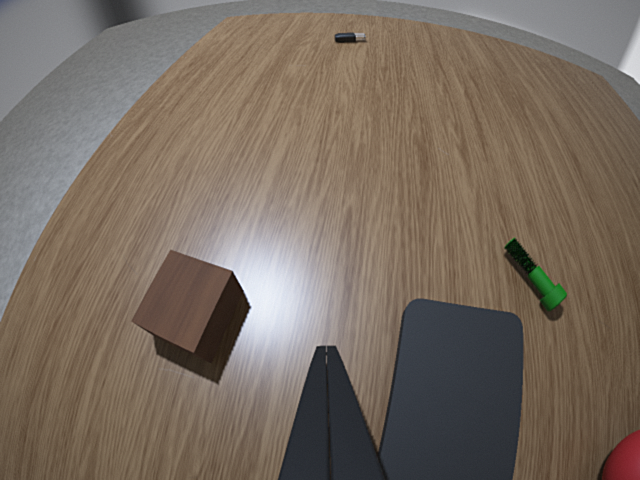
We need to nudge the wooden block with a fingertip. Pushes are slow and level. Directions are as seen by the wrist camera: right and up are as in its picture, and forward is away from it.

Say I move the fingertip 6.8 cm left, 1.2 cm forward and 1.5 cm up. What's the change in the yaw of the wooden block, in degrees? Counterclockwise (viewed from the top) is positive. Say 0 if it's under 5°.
0

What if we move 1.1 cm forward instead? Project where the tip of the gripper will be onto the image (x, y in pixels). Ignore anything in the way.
(326, 344)

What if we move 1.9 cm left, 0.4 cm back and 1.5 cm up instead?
(288, 325)
